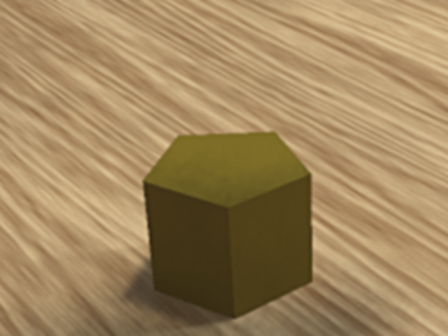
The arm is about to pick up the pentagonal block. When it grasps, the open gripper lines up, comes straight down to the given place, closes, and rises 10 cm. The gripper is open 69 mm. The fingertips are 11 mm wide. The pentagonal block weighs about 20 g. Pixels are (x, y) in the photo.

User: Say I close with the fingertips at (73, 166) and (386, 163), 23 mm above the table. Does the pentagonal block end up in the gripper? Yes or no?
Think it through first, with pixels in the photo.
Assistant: Way in: clear.
The fingers overlap it by 5 mm from their tips.
Width at the pads: 29 mm
Once gripped, the pads press on it about 20° from head-on.
Weight: about 20 g
Center of mass: (230, 219), 8 mm horizontally from the middle of where it's gripped
The pads can hold that.
Answer: Yes
